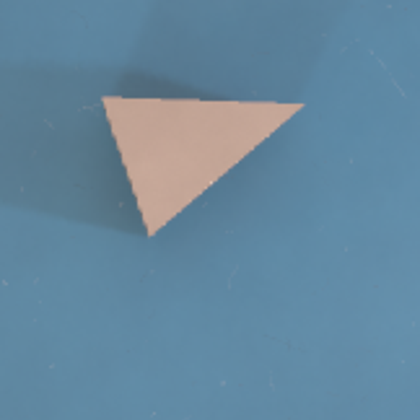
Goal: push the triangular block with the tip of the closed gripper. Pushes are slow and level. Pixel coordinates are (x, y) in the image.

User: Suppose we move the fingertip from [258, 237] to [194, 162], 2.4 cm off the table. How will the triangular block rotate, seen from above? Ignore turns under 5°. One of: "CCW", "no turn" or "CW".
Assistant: no turn
